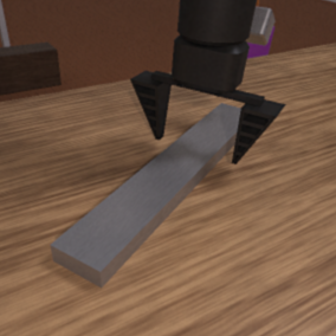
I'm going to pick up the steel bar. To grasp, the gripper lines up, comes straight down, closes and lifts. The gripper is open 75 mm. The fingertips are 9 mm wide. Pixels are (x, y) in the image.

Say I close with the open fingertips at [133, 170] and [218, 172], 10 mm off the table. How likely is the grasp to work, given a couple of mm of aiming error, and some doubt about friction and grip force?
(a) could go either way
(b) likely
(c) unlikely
c
